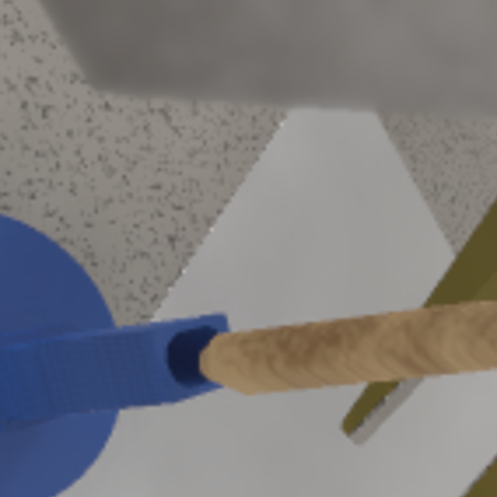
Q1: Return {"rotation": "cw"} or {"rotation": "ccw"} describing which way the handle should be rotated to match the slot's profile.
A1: {"rotation": "ccw"}
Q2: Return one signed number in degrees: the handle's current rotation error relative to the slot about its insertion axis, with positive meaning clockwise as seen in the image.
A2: 34
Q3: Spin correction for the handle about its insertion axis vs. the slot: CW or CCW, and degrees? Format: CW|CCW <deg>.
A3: CCW 34
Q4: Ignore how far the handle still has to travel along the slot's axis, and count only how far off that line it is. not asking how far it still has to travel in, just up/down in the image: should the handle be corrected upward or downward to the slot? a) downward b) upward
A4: b
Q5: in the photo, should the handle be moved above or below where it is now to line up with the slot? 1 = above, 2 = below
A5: 1
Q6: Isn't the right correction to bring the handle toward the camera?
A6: No
